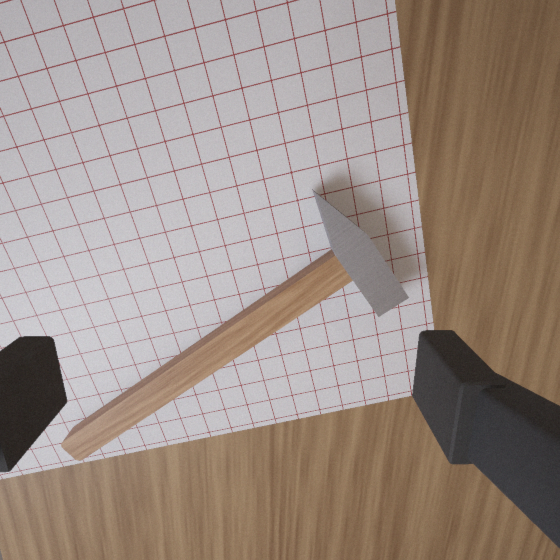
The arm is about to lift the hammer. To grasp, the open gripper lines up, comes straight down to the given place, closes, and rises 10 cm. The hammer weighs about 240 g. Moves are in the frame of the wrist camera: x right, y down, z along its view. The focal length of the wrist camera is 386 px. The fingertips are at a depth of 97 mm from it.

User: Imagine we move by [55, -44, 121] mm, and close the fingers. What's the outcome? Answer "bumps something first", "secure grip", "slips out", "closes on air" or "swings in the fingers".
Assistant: secure grip

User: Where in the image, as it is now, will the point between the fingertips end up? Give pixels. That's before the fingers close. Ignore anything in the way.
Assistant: [359, 242]

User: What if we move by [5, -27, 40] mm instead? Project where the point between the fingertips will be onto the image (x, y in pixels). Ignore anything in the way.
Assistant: [263, 267]
